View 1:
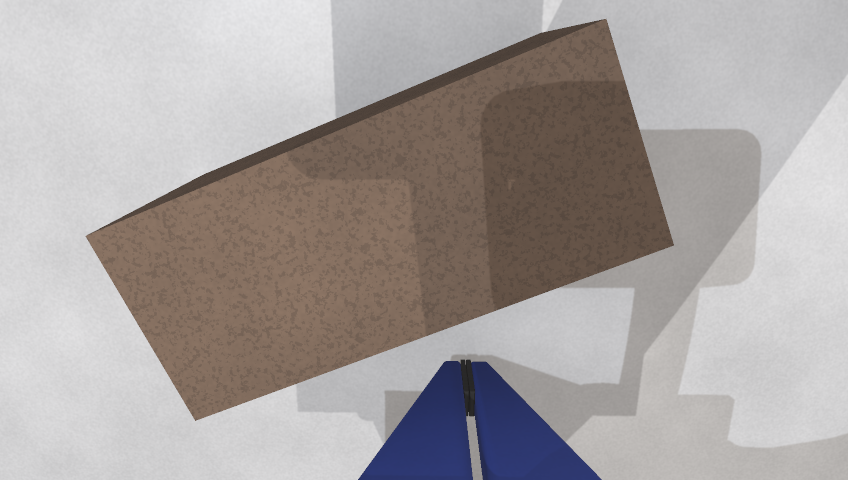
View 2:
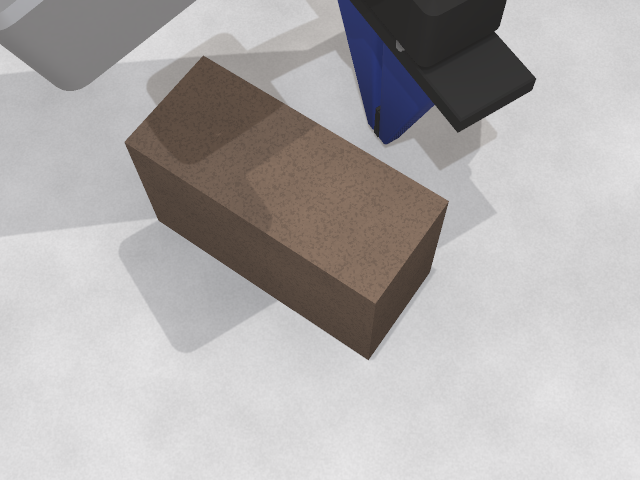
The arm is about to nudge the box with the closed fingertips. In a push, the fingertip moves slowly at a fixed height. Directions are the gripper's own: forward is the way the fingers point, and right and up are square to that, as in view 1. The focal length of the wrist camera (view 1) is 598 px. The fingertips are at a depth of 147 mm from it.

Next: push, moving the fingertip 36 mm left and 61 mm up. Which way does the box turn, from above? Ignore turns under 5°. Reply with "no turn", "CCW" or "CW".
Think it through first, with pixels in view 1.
The push goes from (465, 370) to (306, 115).
In view 1, it goes mostly up.
The center of mass is at (389, 202). Projected to the push's height, it's at (394, 182).
The push's line passes left of the center of mass.
Pushing up, left of the center of mass, turns it clockwise.
Answer: CW

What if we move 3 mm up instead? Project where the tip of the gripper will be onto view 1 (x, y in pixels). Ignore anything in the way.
(465, 359)
